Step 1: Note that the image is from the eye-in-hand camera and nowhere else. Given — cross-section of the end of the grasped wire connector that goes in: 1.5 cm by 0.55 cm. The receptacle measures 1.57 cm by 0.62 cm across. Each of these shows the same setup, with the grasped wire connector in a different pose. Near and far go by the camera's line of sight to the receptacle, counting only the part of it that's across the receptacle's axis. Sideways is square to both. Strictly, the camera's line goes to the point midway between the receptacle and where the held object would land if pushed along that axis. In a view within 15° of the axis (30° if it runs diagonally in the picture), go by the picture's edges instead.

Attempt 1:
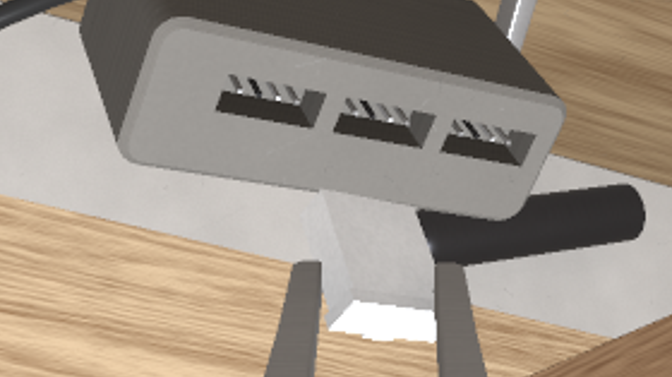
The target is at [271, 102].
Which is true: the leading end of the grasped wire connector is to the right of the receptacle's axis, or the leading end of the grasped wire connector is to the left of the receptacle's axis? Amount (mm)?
3.2 mm right

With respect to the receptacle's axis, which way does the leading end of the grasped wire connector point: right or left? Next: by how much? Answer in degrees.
8.4° right

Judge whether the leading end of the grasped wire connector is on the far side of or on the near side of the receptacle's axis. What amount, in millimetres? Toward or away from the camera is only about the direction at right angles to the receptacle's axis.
3.2 mm to the far side
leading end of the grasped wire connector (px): [356, 209]
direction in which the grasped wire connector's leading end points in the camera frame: [-0.30, -0.75, 0.59]
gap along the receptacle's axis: 27.2 mm

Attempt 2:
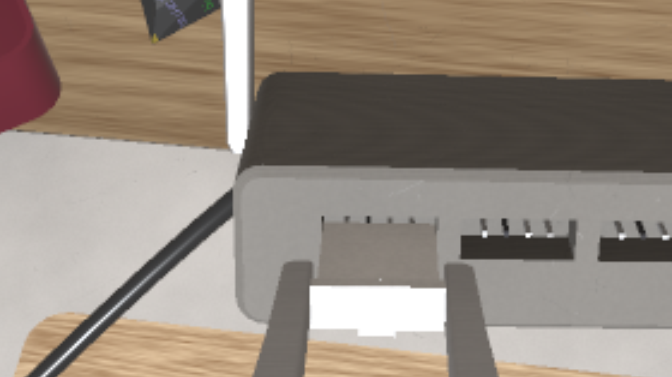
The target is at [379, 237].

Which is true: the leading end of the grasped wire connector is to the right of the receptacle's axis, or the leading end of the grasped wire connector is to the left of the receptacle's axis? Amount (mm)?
0.0 mm

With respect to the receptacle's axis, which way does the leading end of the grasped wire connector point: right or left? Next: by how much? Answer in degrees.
0.0°

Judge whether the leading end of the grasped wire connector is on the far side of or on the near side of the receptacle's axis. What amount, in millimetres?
0.0 mm
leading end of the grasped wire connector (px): [379, 240]
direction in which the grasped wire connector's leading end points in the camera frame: [-0.03, -0.41, 0.91]
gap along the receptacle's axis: 0.9 mm

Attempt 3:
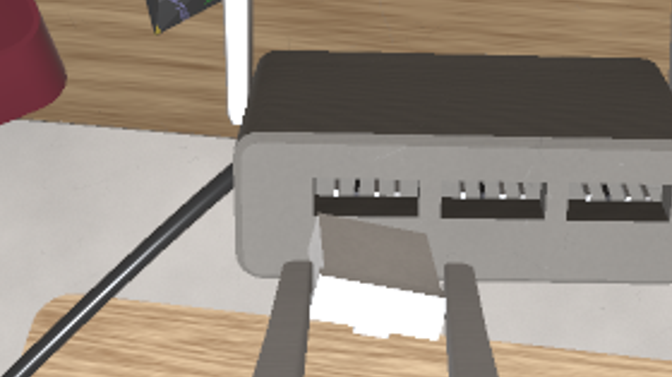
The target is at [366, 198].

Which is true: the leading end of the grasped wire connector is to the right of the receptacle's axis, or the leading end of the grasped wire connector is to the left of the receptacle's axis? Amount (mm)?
0.4 mm right

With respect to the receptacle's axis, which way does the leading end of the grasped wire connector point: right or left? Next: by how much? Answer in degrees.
5.6° left

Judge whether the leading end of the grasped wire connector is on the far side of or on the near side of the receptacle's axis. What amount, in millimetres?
2.8 mm to the near side
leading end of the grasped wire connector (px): [367, 240]
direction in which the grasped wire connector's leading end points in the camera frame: [-0.13, -0.41, 0.90]
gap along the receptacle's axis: 19.1 mm

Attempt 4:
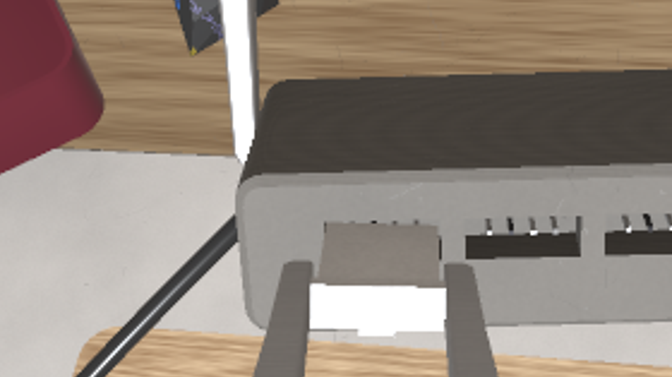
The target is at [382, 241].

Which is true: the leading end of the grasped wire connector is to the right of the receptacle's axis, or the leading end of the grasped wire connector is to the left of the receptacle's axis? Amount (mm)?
0.1 mm left

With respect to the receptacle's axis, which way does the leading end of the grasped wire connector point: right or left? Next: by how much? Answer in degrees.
0.1° left

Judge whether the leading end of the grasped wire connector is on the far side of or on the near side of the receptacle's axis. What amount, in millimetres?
0.1 mm to the near side
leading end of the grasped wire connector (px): [382, 241]
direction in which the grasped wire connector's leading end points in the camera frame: [-0.01, -0.40, 0.92]
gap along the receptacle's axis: 0.2 mm

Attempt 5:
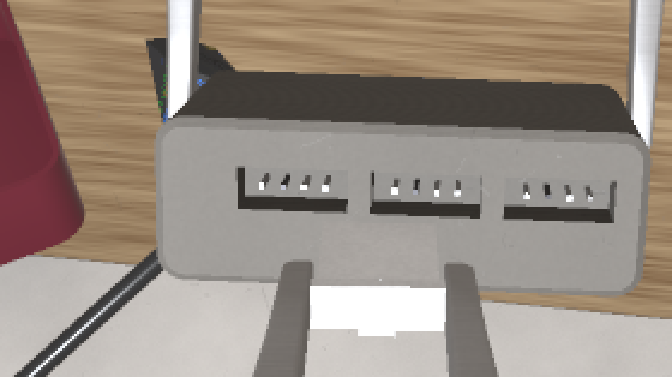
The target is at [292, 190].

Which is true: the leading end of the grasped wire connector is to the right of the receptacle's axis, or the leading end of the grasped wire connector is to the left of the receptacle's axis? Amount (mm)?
13.5 mm right

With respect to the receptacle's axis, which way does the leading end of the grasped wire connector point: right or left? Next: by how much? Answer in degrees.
5.9° left
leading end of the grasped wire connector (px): [379, 240]
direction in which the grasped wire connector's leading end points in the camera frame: [-0.03, -0.41, 0.91]
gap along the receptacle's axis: 10.4 mm

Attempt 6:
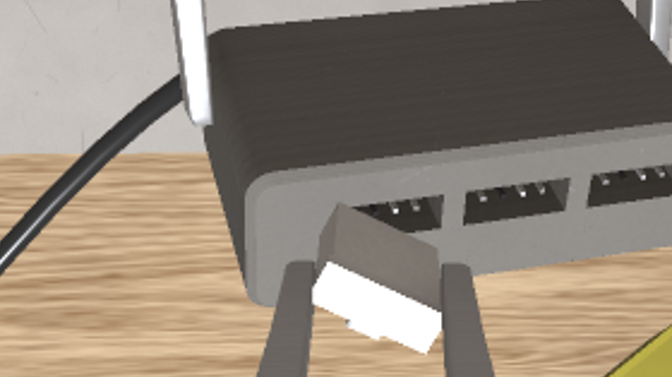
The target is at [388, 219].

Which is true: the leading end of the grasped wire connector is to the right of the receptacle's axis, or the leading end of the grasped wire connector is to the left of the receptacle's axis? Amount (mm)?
2.3 mm left

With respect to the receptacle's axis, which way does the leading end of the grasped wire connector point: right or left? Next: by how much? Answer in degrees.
10.2° right

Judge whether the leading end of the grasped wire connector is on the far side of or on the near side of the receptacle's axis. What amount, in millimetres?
1.4 mm to the near side
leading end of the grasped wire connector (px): [379, 240]
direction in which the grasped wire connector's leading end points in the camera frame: [-0.03, -0.41, 0.91]
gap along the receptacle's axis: 4.7 mm

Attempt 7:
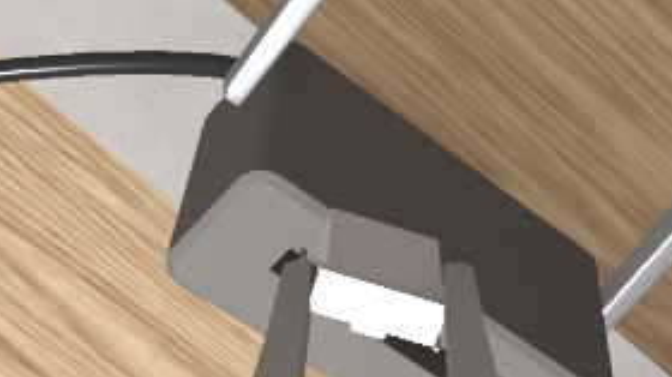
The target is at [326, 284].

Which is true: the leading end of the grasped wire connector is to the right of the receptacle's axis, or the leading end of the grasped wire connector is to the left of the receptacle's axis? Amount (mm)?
6.6 mm right

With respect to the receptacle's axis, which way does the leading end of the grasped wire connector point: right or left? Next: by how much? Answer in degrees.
1.1° left

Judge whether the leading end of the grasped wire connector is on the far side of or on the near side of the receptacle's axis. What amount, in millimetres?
10.9 mm to the near side
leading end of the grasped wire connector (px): [379, 240]
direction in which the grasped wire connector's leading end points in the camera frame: [-0.03, -0.41, 0.91]
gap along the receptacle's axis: 2.9 mm

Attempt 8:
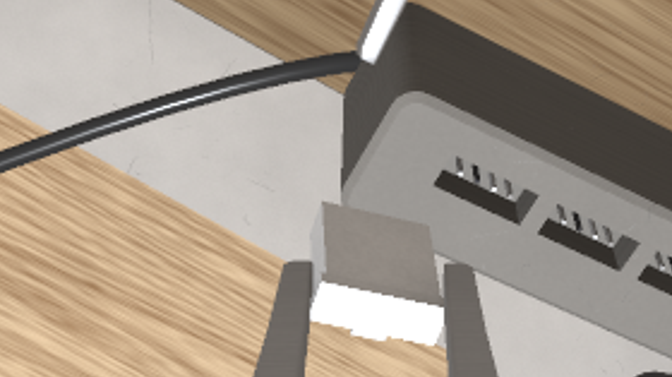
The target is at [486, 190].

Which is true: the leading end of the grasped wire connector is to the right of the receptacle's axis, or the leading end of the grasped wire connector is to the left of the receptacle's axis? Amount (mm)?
17.2 mm left

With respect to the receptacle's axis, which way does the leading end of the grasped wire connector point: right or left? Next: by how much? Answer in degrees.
3.0° left

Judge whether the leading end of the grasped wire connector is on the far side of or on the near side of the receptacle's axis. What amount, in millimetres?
11.1 mm to the near side
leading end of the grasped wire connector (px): [369, 228]
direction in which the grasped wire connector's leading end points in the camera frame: [-0.11, -0.54, 0.83]
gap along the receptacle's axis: 27.0 mm
